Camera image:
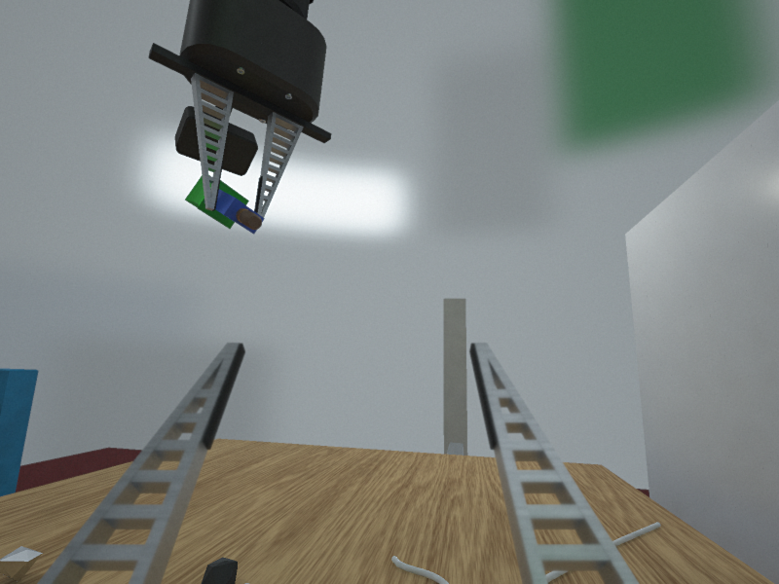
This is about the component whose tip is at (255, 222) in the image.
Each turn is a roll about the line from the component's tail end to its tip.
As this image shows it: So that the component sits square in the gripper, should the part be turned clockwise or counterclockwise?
counterclockwise
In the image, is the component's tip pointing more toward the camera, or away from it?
toward
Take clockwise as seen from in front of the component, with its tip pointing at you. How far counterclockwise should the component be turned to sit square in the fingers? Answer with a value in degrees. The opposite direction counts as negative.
18
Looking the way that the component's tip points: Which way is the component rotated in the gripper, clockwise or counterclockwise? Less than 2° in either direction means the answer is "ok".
counterclockwise
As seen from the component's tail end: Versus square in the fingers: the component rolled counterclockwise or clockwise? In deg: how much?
counterclockwise, 18°
